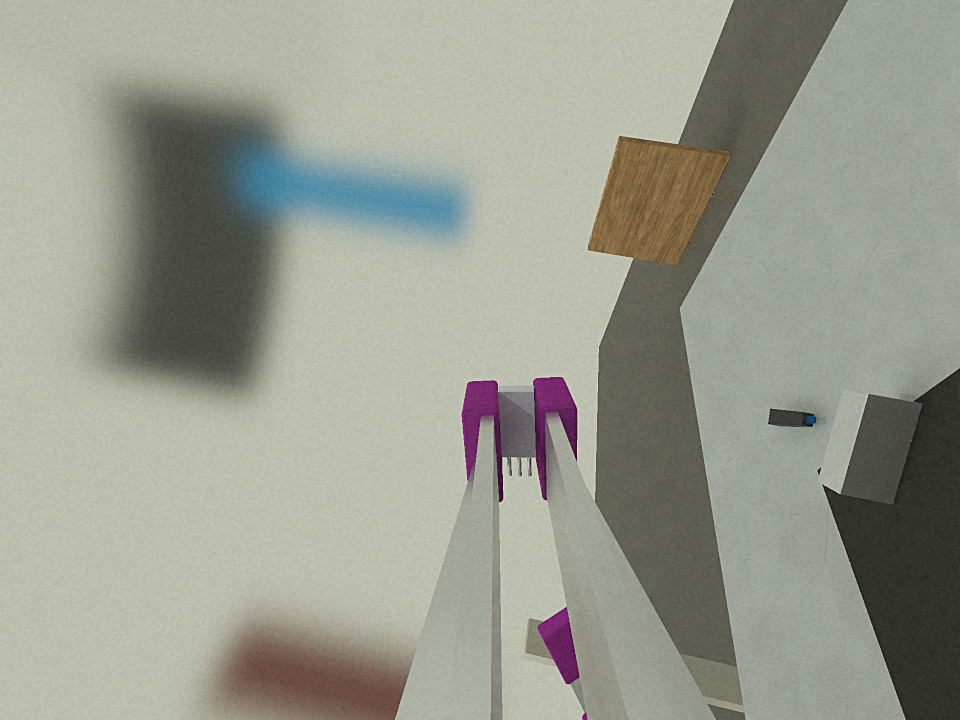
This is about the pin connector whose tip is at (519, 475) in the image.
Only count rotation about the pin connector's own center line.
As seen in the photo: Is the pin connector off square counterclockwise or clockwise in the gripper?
clockwise
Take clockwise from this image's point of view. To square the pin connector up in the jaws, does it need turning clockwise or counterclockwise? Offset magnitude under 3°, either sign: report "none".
counterclockwise
